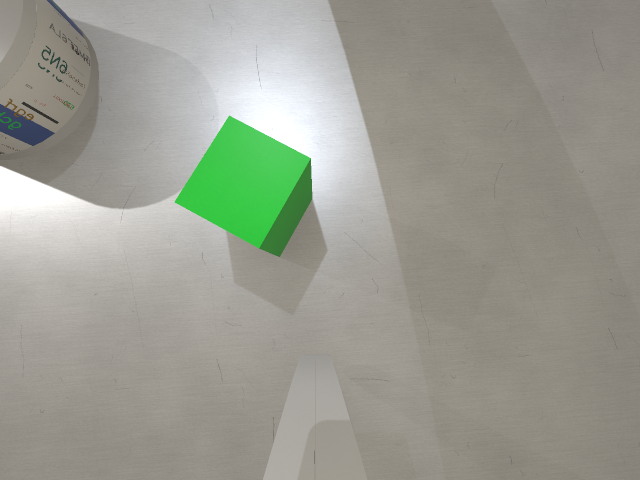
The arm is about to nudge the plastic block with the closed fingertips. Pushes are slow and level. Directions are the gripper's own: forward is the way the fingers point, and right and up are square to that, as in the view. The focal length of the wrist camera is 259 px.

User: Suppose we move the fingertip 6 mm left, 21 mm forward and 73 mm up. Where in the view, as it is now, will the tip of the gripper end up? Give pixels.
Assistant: (301, 183)

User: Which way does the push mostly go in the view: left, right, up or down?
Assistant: up

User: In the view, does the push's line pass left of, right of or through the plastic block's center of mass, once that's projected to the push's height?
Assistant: Right of it

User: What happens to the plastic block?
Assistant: It slides, and turns counterclockwise by about 20° (seen from above).

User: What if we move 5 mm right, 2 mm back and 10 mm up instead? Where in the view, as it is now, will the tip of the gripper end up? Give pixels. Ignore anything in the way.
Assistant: (326, 338)
